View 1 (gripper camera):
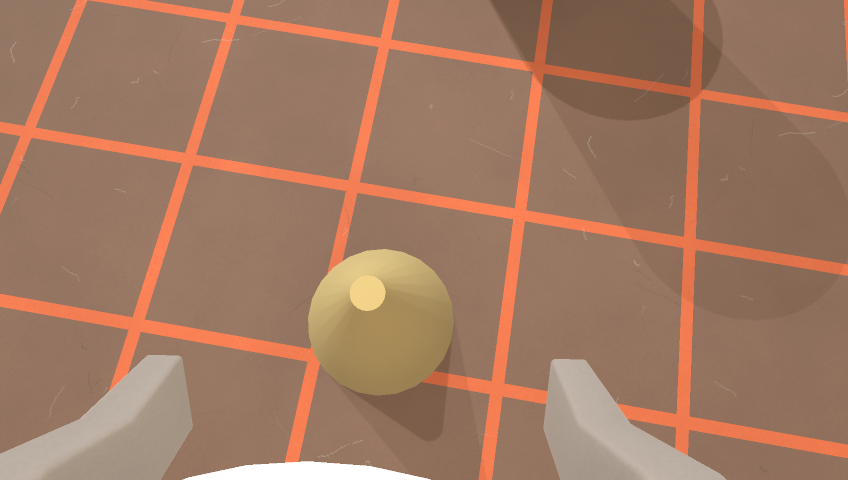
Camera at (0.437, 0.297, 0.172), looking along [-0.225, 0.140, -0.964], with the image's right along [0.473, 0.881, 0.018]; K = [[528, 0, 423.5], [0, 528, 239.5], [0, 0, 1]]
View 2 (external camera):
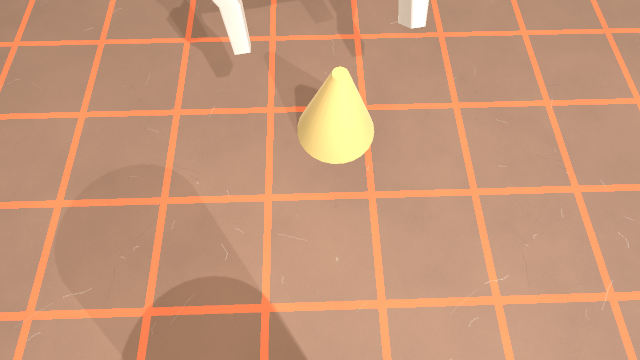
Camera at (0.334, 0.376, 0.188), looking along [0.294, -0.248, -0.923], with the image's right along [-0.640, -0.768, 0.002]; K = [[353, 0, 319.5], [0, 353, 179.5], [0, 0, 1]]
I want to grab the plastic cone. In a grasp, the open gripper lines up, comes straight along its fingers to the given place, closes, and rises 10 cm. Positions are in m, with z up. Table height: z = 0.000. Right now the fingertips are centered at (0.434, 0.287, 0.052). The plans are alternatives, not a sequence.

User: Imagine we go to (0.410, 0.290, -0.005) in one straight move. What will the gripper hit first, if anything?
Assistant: The table

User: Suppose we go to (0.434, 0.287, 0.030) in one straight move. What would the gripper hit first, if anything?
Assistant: Nothing

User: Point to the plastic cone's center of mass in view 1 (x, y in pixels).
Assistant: (377, 313)

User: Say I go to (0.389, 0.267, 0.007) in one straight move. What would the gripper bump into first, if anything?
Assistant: The plastic cone
